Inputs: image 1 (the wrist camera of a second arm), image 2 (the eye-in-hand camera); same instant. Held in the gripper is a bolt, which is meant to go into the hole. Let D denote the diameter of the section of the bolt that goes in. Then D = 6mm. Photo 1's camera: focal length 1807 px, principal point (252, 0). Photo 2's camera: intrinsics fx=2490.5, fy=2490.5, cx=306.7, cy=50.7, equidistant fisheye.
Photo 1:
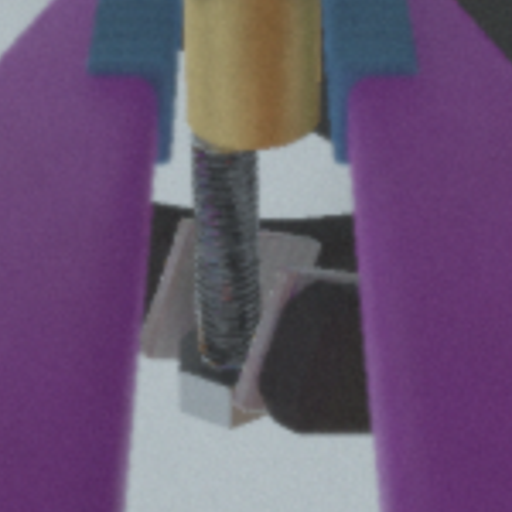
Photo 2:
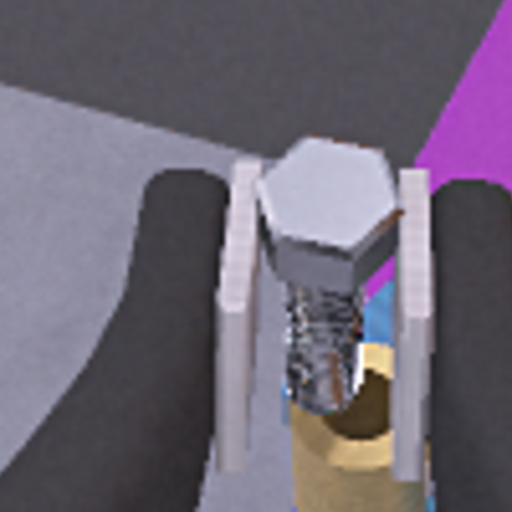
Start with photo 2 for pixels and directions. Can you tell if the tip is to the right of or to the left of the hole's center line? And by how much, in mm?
3 mm left
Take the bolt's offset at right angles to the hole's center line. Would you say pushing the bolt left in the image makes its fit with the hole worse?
Yes
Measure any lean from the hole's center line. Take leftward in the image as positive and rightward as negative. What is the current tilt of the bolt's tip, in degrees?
2°
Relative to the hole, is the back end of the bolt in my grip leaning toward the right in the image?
Yes
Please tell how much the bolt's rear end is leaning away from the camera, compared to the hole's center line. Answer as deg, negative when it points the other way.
0
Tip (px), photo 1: (223, 133)
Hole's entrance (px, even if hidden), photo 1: (252, 115)
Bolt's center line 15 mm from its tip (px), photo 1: (228, 278)
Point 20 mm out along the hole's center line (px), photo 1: (252, 307)
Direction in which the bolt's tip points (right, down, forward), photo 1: [-0.02, -0.90, -0.43]
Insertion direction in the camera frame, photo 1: [0.00, -0.89, -0.45]
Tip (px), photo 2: (322, 383)
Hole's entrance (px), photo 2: (360, 404)
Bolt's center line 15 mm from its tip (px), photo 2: (325, 288)
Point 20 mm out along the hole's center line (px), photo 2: (360, 279)
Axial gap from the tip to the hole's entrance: 3 mm
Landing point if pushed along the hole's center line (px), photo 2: (322, 400)
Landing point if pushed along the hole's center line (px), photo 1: (223, 104)
